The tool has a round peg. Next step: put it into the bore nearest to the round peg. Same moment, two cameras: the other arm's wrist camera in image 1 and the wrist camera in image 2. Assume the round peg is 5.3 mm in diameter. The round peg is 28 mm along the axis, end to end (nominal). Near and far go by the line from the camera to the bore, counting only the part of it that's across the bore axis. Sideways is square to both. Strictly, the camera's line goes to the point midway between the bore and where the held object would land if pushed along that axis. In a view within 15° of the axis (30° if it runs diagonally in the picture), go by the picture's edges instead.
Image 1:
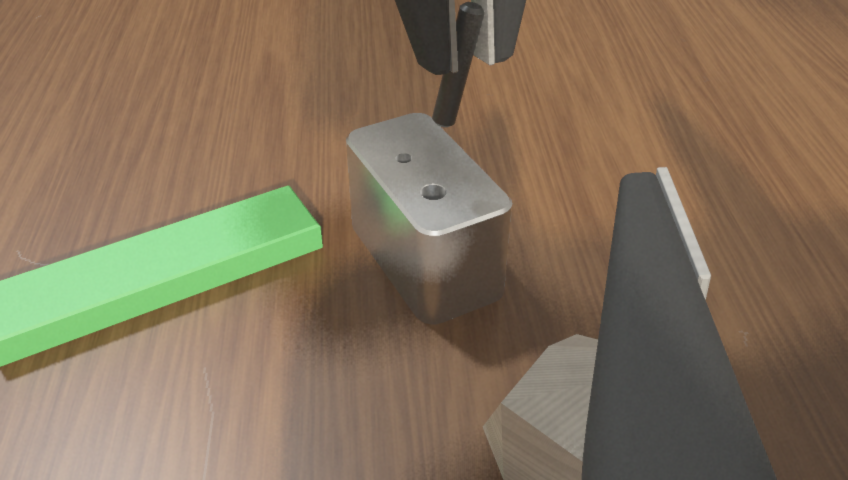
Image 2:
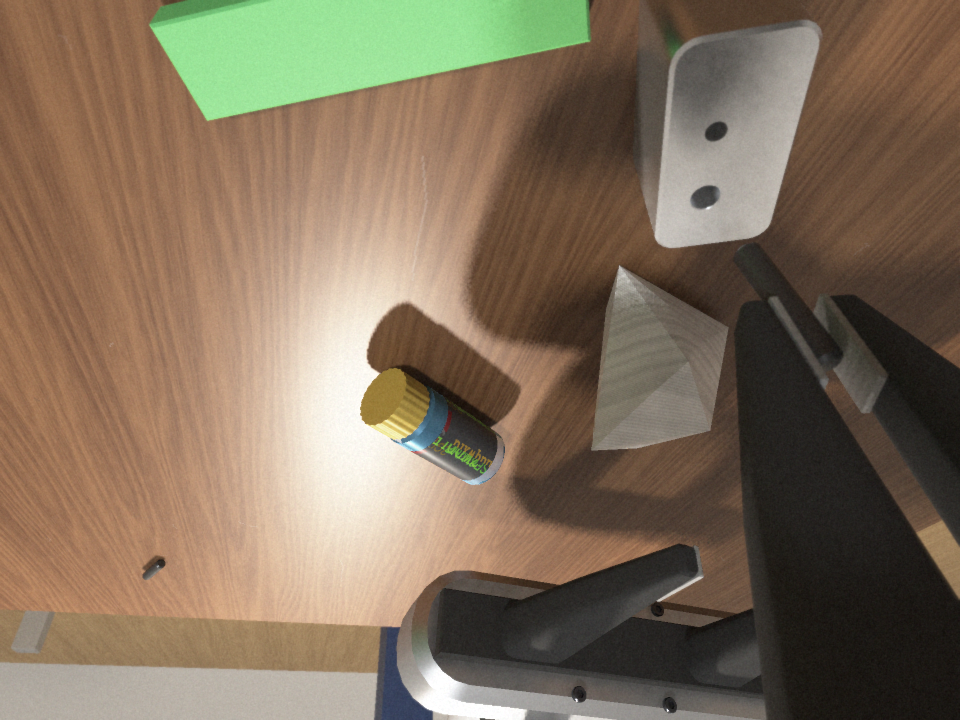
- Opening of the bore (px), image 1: (433, 191)
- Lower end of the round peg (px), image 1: (442, 123)
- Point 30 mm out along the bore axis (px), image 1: (434, 79)
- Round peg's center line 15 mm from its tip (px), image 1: (458, 61)
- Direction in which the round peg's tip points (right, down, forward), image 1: [-0.21, 0.78, 0.59]
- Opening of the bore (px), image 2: (705, 197)
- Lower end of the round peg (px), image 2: (744, 250)
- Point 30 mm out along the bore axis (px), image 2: (746, 306)
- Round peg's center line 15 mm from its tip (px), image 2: (788, 308)
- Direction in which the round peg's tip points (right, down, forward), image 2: [-0.24, -0.77, 0.59]
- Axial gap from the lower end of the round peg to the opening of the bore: 17.5 mm
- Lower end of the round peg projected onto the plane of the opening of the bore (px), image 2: (720, 191)
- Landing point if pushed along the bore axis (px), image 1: (441, 185)

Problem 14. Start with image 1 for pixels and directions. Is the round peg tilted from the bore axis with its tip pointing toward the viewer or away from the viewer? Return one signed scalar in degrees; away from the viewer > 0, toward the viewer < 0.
-4.9

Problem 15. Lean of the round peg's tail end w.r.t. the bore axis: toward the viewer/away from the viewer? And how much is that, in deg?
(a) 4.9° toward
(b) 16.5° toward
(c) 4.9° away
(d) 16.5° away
c

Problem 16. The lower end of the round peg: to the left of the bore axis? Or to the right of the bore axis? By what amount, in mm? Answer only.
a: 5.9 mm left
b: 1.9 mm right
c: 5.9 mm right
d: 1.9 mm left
b

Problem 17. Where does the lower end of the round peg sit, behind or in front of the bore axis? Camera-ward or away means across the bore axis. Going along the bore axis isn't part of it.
Behind

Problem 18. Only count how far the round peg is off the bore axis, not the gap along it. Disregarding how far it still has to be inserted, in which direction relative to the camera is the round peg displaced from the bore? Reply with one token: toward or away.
away

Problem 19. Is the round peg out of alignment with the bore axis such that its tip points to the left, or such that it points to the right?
Left

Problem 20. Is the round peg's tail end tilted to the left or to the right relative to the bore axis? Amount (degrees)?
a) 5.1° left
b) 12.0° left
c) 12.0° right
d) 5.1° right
c

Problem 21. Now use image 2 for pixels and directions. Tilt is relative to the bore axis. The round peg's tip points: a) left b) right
a
